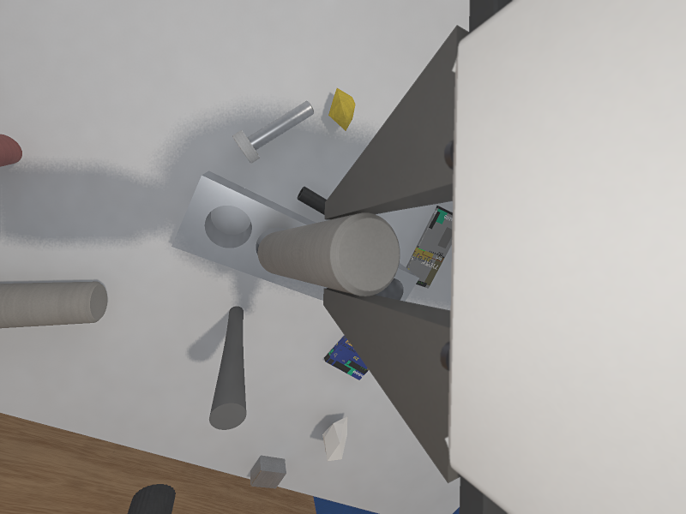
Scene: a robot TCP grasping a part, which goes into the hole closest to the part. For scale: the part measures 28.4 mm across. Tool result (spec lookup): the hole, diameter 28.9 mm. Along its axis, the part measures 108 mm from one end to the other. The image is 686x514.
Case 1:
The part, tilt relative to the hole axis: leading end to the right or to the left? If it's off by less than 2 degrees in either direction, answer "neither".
Left
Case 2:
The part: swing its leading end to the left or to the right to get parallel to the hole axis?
Right
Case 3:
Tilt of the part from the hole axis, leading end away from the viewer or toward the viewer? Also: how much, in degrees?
16 degrees away
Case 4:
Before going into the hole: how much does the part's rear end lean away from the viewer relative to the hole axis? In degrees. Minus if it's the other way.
-16
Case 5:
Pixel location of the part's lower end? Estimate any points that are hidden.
[278, 253]
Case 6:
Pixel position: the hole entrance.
[277, 247]
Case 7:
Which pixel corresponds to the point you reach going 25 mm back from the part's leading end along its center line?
[290, 253]
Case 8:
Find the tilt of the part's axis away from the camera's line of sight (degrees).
16
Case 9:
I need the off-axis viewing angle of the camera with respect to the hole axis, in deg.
19
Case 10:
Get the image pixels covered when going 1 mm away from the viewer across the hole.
1.3
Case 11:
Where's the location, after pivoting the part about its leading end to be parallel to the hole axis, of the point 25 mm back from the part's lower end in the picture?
[282, 267]
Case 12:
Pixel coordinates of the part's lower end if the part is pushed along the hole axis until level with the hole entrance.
[277, 247]
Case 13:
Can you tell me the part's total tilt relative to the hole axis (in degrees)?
22
